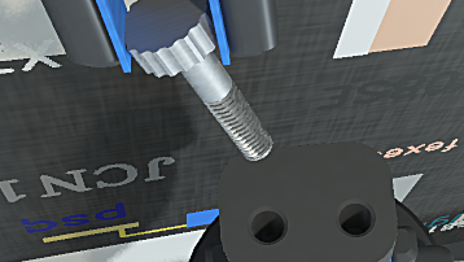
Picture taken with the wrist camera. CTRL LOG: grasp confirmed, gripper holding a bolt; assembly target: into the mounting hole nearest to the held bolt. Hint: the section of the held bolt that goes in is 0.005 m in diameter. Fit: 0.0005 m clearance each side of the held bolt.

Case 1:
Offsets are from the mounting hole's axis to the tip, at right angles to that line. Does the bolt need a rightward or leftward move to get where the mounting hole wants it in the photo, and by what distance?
Leftward, 1.6 mm

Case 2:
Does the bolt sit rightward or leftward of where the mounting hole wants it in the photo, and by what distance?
Rightward, 1.6 mm

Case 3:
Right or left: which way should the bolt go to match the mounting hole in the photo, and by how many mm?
Left, 1.6 mm

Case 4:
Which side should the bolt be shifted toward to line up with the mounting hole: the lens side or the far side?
the lens side

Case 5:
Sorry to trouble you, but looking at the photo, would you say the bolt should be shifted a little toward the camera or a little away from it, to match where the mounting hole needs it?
toward

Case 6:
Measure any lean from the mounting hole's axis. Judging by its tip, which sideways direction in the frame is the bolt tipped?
Right

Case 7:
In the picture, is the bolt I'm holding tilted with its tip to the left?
No

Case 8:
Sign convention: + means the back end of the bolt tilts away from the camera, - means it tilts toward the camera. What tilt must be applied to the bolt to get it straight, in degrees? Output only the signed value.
-20

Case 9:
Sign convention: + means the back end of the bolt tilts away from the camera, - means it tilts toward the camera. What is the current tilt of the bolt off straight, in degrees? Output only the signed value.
+20

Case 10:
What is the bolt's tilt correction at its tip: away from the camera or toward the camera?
The tip needs 20° away from the camera.
